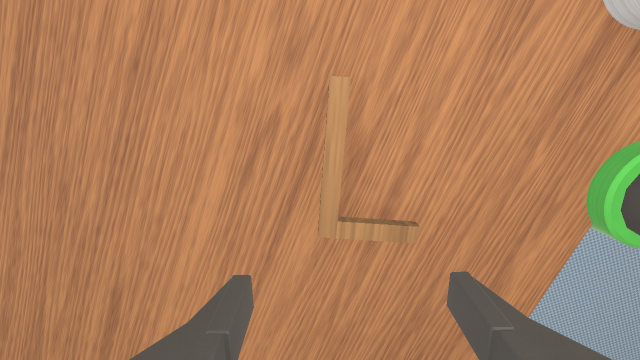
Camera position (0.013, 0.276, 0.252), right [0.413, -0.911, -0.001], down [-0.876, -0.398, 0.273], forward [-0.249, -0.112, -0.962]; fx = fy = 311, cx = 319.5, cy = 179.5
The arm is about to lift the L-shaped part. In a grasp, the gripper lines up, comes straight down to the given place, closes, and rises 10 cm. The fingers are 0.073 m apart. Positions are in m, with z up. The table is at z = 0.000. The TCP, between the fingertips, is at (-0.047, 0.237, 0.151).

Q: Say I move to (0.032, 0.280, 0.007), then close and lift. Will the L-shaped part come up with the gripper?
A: No
